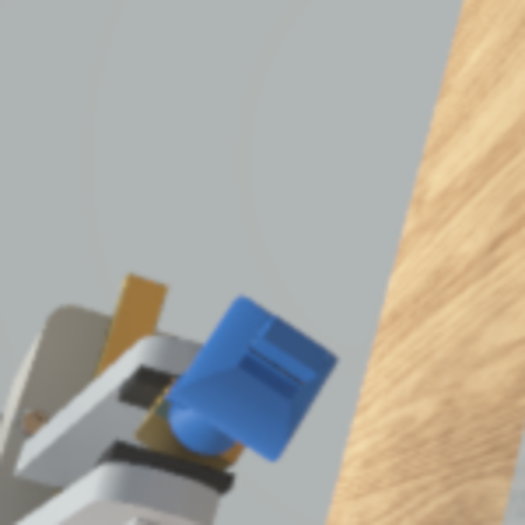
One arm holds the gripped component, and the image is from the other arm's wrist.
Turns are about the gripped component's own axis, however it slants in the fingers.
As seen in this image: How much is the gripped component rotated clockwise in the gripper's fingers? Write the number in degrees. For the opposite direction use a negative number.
16
